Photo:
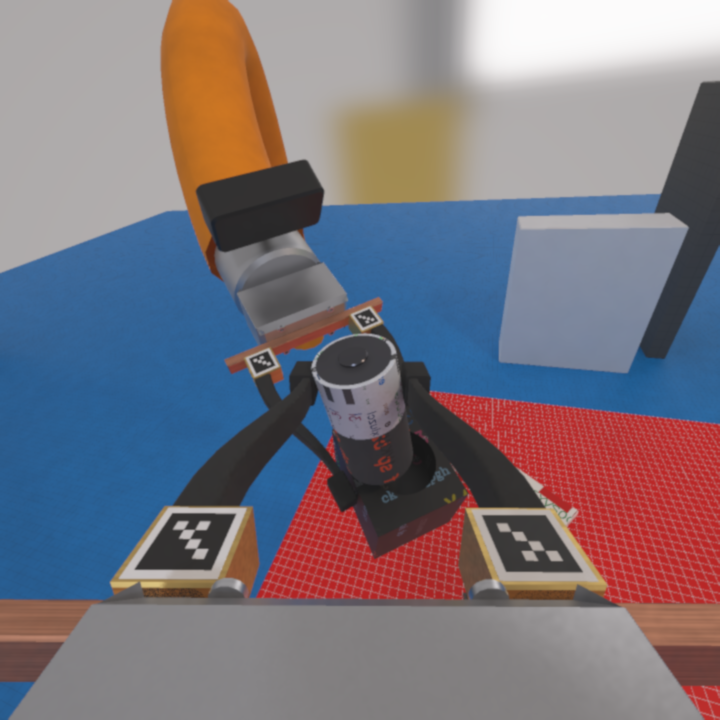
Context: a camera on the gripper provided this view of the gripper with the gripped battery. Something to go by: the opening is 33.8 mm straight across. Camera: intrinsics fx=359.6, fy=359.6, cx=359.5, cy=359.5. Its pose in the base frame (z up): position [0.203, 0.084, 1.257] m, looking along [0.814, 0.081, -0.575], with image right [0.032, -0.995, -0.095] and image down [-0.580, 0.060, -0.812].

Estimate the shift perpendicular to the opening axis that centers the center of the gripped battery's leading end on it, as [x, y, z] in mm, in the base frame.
[-0.2, -11.5, -1.3]

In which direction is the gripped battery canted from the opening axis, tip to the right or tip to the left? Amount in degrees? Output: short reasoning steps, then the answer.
Tip at (378, 455)
50 mm back along its center line: (358, 379)
If it were straight, that would be at (384, 398)
The difference has a component of 30.2 px to the left
At about 2.56 px/mm, that's 30.2 / 2.56 = 11.8 mm
Its tail end leans asin(11.8 / 50) = 14° that way, so its tip points to the right
Answer: 14 deg right

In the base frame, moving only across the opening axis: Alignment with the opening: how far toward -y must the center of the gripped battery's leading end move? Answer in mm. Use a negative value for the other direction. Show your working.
Move to the right ≈ 11.5 mm, along [-0.17, -0.97, -0.15]
Move further from the camera ≈ 1.8 mm, along [0.95, -0.20, 0.24]
y: 11.5 × -0.97 + 1.8 × -0.2 = -11.5 mm
Answer: 11.5

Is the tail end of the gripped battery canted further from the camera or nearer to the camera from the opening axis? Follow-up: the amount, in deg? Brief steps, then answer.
Tip at (378, 455)
50 mm back along its center line: (358, 379)
If it were straight, that would be at (384, 398)
The difference has a component of 17.4 px further from the camera
At about 2.13 px/mm, that's 17.4 / 2.13 = 8.2 mm
Its tail end leans asin(8.2 / 50) = 9° that way, so its tip points nearer to the camera
Answer: 9 deg further

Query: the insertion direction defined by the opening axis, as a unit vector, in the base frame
[0.26, 0.10, -0.96]

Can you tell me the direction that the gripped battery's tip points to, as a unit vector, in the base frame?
[0.06, -0.10, -0.99]

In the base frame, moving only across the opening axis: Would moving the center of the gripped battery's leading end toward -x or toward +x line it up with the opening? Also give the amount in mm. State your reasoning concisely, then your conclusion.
Move to the right ≈ 11.5 mm, along [-0.17, -0.97, -0.15]
Move further from the camera ≈ 1.8 mm, along [0.95, -0.20, 0.24]
x: 11.5 × -0.17 + 1.8 × 0.95 = -0.2 mm
Answer: 0.2 mm -x
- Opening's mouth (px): (401, 460)
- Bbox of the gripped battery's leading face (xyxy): [345, 428, 412, 485]
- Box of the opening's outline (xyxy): [367, 429, 435, 494]
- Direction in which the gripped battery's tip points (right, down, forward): [0.19, 0.77, 0.61]
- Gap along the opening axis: 4.9 mm
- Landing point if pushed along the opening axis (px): (378, 459)
